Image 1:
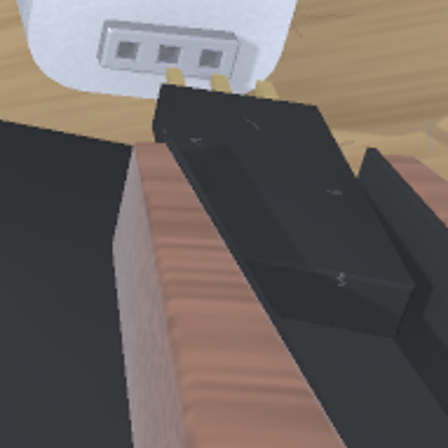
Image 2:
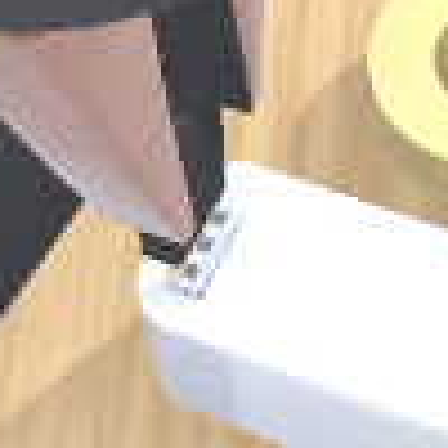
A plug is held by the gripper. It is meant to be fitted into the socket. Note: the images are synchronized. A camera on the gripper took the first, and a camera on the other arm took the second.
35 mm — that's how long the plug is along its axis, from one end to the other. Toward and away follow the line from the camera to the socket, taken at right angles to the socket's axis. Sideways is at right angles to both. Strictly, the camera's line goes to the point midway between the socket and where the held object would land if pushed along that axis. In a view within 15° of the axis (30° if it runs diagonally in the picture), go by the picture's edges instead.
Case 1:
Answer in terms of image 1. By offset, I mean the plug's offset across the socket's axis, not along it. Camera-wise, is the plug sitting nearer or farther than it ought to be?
farther
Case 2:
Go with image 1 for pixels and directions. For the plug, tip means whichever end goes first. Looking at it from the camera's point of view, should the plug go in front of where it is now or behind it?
front
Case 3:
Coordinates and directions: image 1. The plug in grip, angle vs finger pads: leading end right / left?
right
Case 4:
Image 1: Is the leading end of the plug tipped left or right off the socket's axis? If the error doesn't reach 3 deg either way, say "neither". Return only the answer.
right
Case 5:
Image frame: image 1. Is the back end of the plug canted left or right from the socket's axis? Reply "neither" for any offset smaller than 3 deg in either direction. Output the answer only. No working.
left
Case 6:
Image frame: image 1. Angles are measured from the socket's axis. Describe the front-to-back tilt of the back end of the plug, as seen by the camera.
Leaning toward the camera
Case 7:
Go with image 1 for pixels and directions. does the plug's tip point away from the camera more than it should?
yes
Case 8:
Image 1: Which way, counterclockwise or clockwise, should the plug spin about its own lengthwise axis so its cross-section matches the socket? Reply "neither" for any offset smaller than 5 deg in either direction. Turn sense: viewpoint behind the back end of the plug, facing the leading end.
neither
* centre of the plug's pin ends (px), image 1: [217, 79]
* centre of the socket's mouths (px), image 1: [170, 56]
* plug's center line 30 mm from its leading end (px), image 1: [286, 256]
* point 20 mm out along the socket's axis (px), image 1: [222, 156]
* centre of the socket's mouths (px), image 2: [203, 243]
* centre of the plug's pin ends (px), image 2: [187, 252]
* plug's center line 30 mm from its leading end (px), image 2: [176, 122]
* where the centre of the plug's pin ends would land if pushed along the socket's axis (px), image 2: [190, 266]
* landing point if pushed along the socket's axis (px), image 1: [206, 61]
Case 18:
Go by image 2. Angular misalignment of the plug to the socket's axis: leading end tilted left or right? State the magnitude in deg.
left, 4 deg
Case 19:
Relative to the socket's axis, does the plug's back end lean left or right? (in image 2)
right
